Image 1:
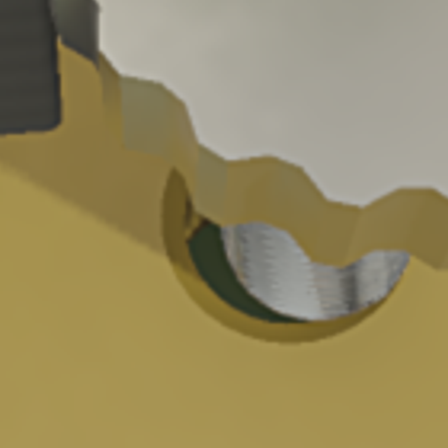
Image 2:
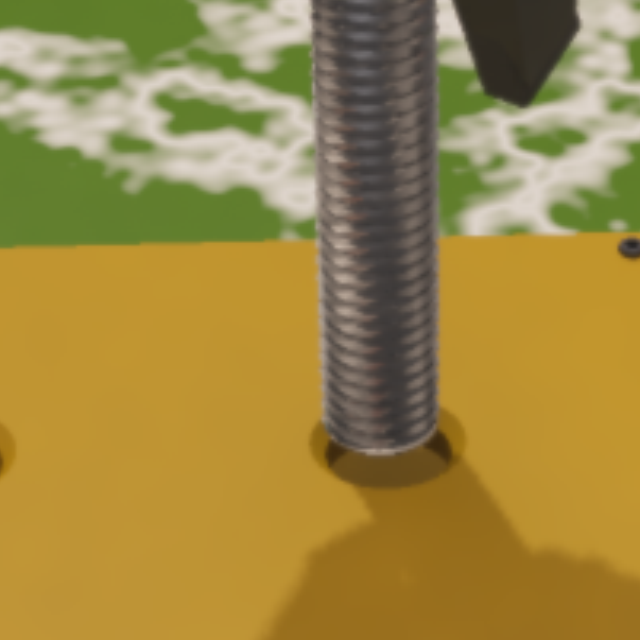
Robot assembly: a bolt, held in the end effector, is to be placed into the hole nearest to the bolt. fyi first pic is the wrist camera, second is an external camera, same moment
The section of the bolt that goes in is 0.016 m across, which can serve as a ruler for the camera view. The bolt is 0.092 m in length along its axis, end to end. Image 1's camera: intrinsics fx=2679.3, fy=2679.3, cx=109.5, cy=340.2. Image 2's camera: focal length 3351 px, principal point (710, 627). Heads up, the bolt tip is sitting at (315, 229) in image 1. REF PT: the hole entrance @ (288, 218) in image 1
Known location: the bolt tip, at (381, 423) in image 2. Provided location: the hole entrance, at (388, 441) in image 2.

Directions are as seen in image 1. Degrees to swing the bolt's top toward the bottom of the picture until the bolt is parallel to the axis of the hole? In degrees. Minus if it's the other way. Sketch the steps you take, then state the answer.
Tip at (315, 229)
50 mm back along its center line: (360, 61)
If it were straight, that would be at (384, 69)
The difference has a component of 8.2 px toward the top of the picture
At about 15.26 px/mm, that's 8.2 / 15.26 = 0.5 mm
Its top leans asin(0.5 / 50) = 1° that way, so its tip points toward the bottom of the picture
Final answer: 1
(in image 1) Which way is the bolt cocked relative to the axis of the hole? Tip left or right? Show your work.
Tip at (315, 229)
50 mm back along its center line: (360, 61)
If it were straight, that would be at (384, 69)
The difference has a component of 23.8 px left
At about 15.71 px/mm, that's 23.8 / 15.71 = 1.5 mm
Its top leans asin(1.5 / 50) = 2° that way, so its tip points right
Final answer: Right
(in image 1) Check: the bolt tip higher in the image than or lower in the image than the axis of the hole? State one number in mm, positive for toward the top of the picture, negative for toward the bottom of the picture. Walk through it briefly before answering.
Tip at (315, 229), hole at (288, 218)
Gap along the axis ≈ 1.3 mm
Pushed straight in, it lands at (314, 232)
Its miss has a component of 14.5 px toward the bottom of the picture
Scale that way ≈ 11.88 px/mm
Offset = 14.5 / 11.88 = 1.2 mm
Final answer: -1.2
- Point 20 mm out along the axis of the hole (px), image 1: (308, 163)
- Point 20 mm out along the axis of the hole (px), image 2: (383, 318)
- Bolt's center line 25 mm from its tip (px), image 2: (378, 271)
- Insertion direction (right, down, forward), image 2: [-0.03, 0.77, 0.64]
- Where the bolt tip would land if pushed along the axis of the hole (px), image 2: (381, 431)
